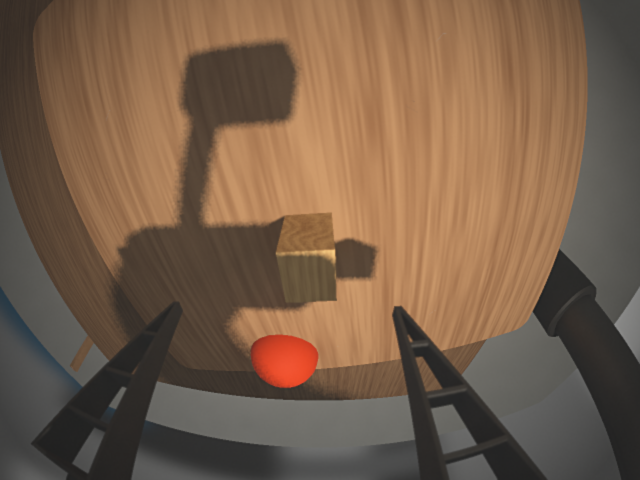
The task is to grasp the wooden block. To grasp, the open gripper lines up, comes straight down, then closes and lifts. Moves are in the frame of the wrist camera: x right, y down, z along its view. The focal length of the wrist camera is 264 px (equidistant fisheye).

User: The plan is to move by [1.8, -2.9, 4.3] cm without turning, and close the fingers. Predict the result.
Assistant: It's held firmly, and lifts cleanly.

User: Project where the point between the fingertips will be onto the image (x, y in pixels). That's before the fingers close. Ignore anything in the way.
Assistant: [321, 243]

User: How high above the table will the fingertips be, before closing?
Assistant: 2.2 cm

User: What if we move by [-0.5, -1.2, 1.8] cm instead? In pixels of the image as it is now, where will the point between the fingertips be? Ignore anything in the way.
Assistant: [276, 278]

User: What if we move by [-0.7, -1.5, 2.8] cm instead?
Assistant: [275, 269]

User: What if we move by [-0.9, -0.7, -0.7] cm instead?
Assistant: [255, 298]

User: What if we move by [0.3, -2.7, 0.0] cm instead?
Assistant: [286, 250]
